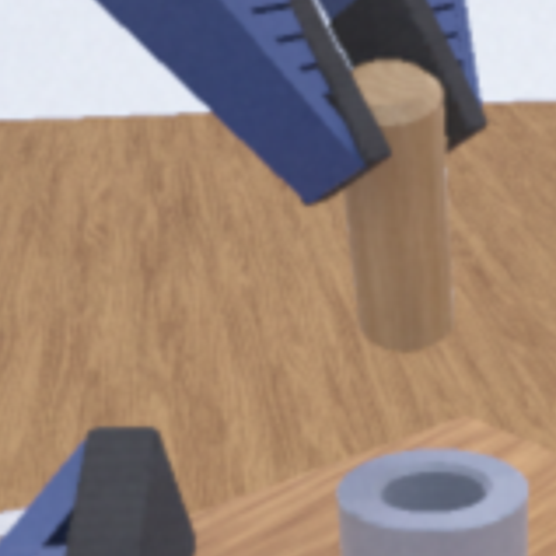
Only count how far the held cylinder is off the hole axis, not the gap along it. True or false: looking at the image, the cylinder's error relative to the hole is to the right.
False
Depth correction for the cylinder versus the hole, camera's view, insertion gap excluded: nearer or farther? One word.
nearer
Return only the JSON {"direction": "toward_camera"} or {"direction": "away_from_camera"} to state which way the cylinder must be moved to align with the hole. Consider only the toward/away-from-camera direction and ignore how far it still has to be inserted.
{"direction": "toward_camera"}
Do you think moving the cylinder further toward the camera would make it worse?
No
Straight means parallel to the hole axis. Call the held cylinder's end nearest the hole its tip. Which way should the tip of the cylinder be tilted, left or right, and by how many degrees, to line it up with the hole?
Left, 2 degrees
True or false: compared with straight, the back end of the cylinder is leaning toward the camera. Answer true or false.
true
